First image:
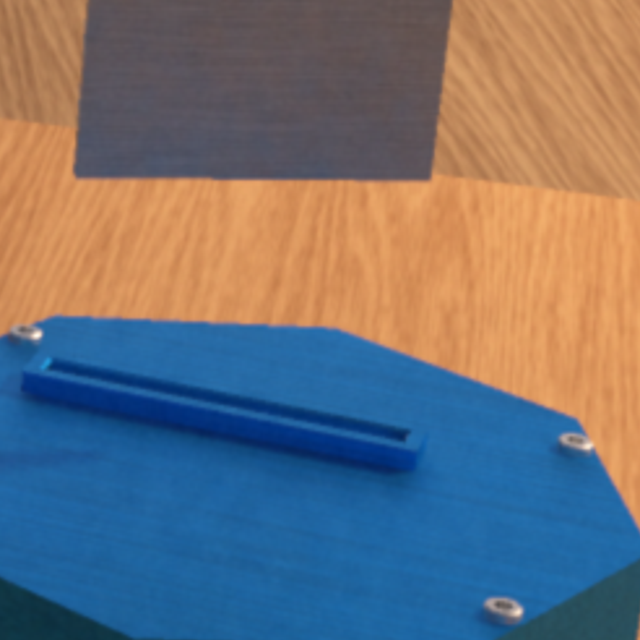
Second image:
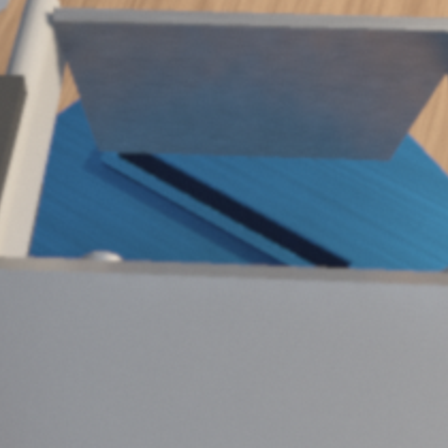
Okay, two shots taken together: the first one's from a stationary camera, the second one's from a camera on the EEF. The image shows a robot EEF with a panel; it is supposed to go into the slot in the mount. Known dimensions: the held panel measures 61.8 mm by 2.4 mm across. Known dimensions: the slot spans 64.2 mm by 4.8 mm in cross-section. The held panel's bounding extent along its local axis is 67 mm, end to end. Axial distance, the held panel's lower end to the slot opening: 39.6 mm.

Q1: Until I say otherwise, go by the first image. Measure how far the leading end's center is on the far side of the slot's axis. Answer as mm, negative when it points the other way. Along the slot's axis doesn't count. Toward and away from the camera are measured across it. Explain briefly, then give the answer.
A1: The first image: leading end at (252, 177), slot at (223, 398)
The second image: leading end at (243, 150), slot at (229, 207)
Let g be the gap along the axis, d the offset away from the first image's camera, and s the offset to the right in the first image
s ≈ 0.6 mm
In the first image it looks 37.7 mm out along the axis: 0.92 g + 0.39 d = 37.7
In the second image it looks 12.1 mm out along the axis: 0.23 g + 0.97 d - 0.11 s = 12.1
Solving: g = 39.6 mm, d = 3.1 mm
Final answer: 3.1
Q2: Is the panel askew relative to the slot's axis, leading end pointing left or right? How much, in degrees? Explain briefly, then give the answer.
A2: Leading end at (252, 177)
30 mm back along its center line: (269, 8)
If it were straight, that would be at (272, 8)
The difference has a component of 2.2 px left
At about 6.03 px/mm, that's 2.2 / 6.03 = 0.4 mm
Its tail end leans asin(0.4 / 30) = 1° that way, so its leading end points right
Final answer: Right, 1 degree
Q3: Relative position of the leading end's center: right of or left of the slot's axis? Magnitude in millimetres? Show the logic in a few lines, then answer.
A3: Leading end at (252, 177), slot at (223, 398)
Gap along the axis ≈ 39.6 mm
Pushed straight in, it lands at (228, 391)
Its miss has a component of 3.3 px right
Scale that way ≈ 5.78 px/mm
Offset = 3.3 / 5.78 = 0.6 mm
Final answer: Right, 0.6 mm
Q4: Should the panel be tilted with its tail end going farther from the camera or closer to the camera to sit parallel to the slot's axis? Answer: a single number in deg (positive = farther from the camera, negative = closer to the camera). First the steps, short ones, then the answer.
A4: If it were straight, the panel would be seen about 70° from end-on
It's seen about 70° from end-on
Its tail end leans 70 - 70 = 0°
Final answer: 0
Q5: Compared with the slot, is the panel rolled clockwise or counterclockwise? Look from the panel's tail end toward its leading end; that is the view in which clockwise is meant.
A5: Counterclockwise
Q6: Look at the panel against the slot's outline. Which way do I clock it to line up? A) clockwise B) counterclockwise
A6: A
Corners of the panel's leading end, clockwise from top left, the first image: (74, 173), (425, 177), (429, 181), (76, 178)
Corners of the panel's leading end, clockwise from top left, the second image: (101, 141), (387, 150), (387, 161), (100, 151)
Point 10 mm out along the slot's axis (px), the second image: (231, 197)
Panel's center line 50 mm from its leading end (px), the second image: (255, 62)
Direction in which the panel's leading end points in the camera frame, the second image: [0.02, 0.45, 0.89]
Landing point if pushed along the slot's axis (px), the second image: (235, 195)
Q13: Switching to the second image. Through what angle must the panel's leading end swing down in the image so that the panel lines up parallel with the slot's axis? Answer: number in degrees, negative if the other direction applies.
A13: 0
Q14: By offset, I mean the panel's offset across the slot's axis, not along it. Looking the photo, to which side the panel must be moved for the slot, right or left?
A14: Left
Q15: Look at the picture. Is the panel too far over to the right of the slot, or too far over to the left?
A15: right
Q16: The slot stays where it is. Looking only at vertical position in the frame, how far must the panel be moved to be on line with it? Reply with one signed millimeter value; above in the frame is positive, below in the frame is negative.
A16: -2.9 mm
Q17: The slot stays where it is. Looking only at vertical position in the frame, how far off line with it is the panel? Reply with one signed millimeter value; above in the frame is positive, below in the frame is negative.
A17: +2.9 mm
